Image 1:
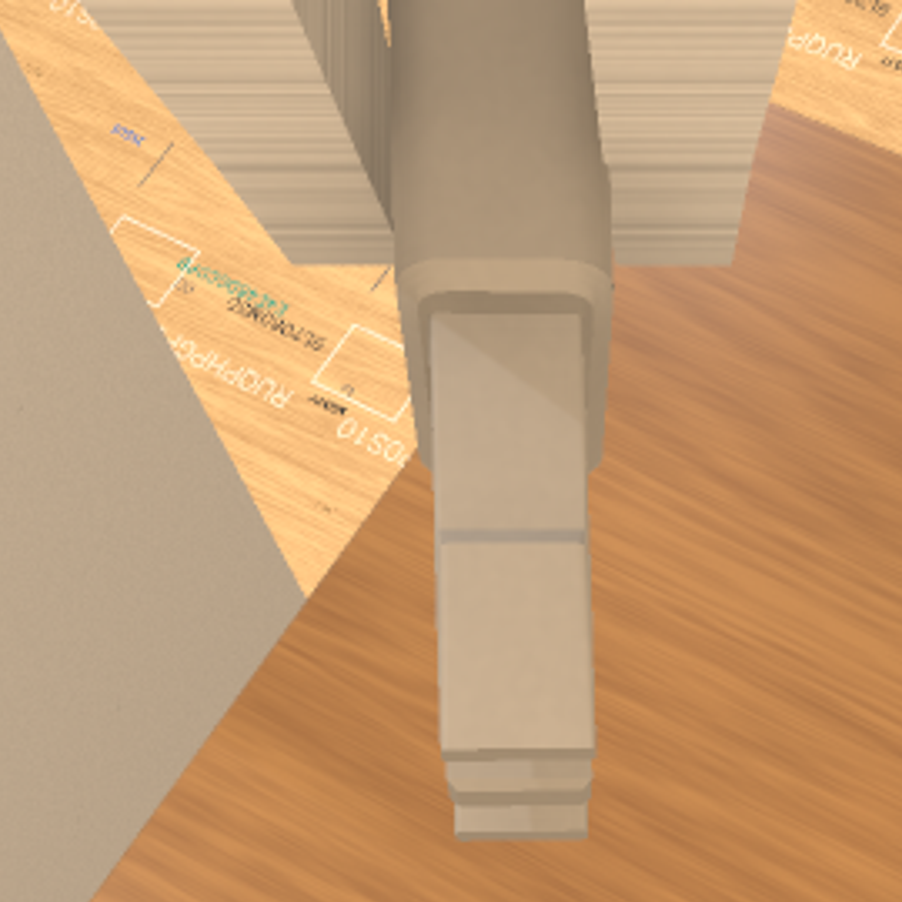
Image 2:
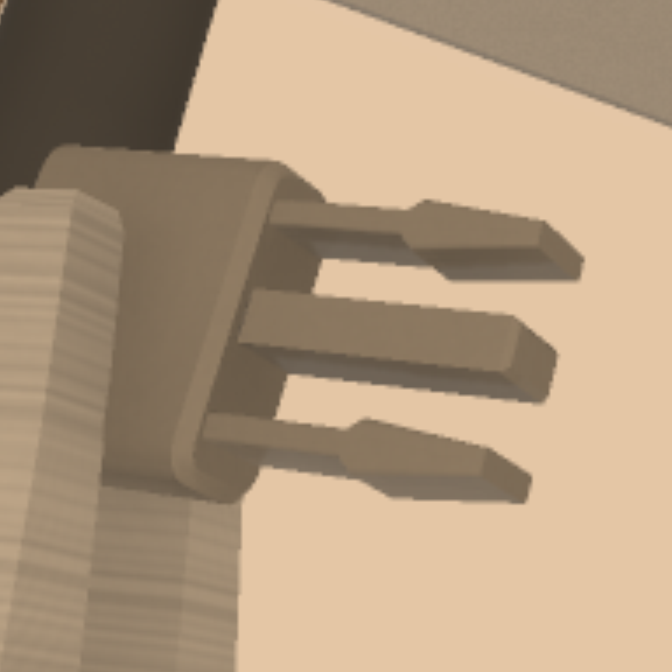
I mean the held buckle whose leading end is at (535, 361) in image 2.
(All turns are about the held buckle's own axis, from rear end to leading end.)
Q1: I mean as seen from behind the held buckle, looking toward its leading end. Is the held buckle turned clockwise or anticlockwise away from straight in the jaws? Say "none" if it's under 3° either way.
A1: Anticlockwise
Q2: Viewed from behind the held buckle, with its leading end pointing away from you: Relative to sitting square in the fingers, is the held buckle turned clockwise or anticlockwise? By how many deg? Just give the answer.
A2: 4.5° anticlockwise
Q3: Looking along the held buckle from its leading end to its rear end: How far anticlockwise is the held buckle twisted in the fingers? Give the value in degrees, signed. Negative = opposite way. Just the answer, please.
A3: -4.5
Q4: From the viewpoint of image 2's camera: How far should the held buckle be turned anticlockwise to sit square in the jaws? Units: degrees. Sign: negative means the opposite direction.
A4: 4.5
